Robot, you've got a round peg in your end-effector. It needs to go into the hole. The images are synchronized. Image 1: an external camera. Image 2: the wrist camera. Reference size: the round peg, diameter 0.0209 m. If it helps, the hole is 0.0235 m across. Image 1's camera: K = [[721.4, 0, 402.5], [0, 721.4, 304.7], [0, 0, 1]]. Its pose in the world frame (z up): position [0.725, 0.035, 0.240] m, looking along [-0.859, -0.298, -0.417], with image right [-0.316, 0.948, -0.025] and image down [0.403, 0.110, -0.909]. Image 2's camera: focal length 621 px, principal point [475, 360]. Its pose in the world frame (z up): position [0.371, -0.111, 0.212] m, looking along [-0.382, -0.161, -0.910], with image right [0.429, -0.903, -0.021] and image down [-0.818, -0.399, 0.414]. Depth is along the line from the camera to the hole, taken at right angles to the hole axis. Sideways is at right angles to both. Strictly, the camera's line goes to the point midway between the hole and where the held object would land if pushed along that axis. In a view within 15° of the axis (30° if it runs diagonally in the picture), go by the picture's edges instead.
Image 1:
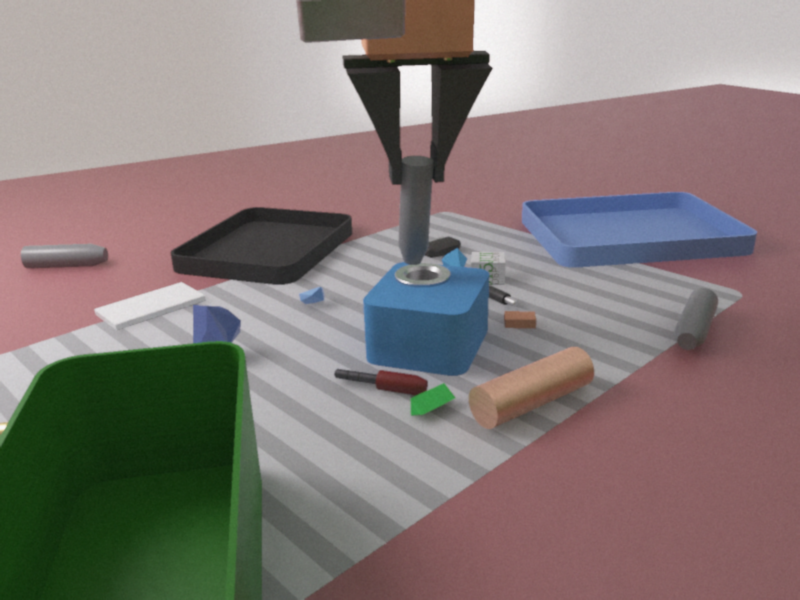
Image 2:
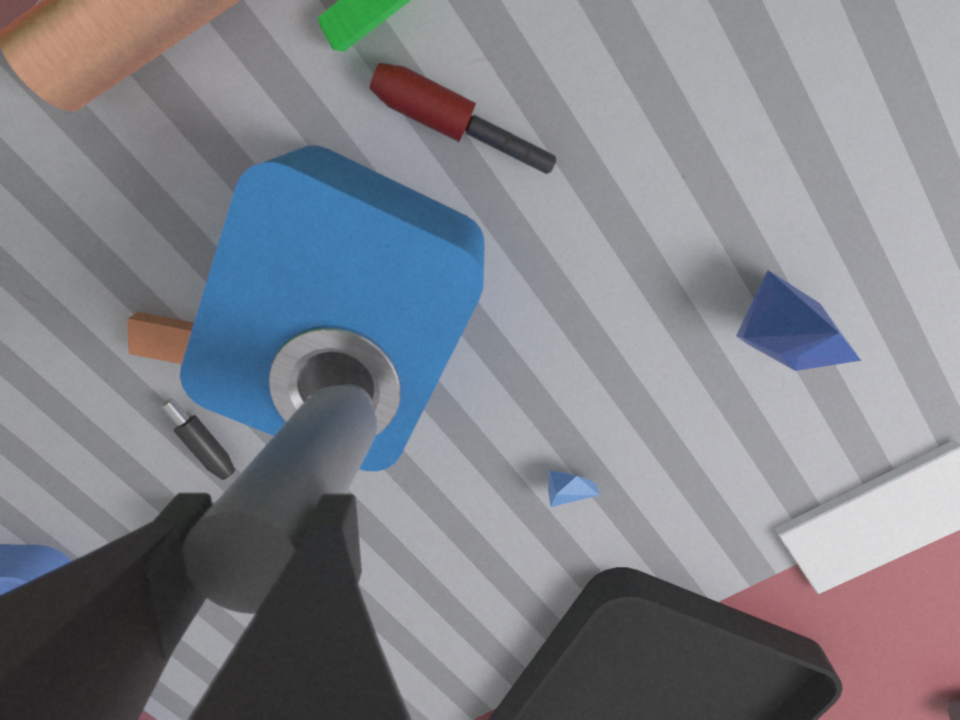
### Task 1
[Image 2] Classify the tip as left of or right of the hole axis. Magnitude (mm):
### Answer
right, 6.1 mm

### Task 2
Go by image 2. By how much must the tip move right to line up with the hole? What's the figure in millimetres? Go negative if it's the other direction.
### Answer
-6.1

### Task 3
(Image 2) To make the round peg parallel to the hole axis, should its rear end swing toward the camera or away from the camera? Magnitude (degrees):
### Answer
away, 4°

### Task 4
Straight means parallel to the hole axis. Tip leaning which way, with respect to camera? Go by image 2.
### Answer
Away from the camera.

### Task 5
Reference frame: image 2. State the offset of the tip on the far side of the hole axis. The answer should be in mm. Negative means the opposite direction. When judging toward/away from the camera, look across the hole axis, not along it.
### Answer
-3.5

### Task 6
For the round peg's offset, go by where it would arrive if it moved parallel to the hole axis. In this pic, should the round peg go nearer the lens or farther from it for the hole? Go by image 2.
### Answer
Farther

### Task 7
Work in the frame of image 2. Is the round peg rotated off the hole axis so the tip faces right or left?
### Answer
right

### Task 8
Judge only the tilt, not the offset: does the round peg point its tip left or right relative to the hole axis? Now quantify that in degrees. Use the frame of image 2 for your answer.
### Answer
right, 5°

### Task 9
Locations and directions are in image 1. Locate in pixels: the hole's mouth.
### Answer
[422, 273]

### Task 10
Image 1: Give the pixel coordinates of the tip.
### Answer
[412, 261]

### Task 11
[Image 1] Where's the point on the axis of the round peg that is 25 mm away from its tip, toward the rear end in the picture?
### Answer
[414, 228]

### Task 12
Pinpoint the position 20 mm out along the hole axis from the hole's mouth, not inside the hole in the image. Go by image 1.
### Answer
[422, 246]

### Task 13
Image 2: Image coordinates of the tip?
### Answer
[350, 405]

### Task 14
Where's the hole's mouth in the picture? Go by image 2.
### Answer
[334, 390]

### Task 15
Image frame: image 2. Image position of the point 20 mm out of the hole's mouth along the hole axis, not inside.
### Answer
[317, 423]

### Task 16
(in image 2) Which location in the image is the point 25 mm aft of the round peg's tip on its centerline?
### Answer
[324, 443]

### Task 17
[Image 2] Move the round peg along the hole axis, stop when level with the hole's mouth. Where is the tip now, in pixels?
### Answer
[357, 389]

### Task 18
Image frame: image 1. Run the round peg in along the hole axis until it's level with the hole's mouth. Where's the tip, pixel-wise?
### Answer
[412, 274]

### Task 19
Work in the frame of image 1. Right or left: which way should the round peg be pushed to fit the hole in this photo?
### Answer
It should be pushed to the right.

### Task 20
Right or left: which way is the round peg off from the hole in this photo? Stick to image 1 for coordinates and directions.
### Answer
It's off to the left.

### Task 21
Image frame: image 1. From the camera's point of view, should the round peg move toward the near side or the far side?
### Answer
Toward the far side.

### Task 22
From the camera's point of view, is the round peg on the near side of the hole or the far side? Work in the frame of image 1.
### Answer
The near side.

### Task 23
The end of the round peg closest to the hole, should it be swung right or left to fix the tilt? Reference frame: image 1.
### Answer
It should be swung right.

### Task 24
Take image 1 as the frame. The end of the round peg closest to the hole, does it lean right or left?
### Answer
It leans left.
